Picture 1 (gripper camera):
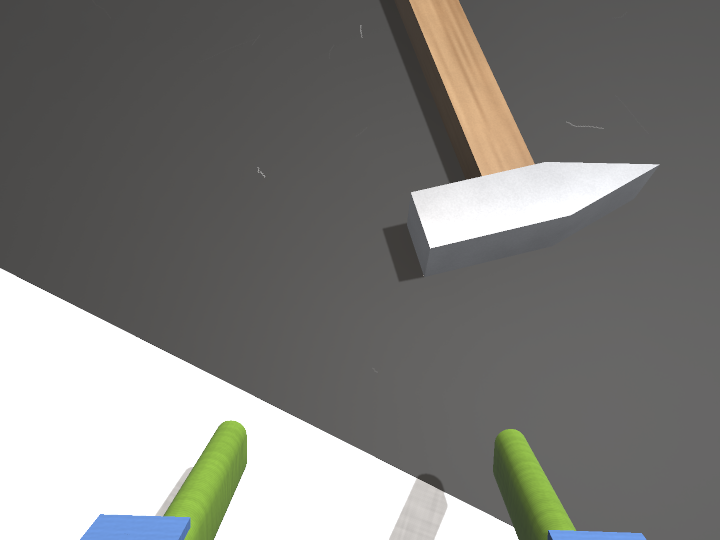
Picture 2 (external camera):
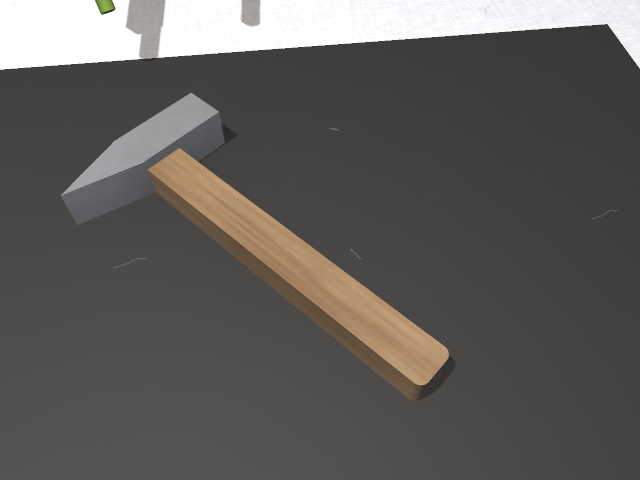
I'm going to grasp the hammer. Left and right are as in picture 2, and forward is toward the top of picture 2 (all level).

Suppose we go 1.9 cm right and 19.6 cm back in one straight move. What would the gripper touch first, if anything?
Nothing
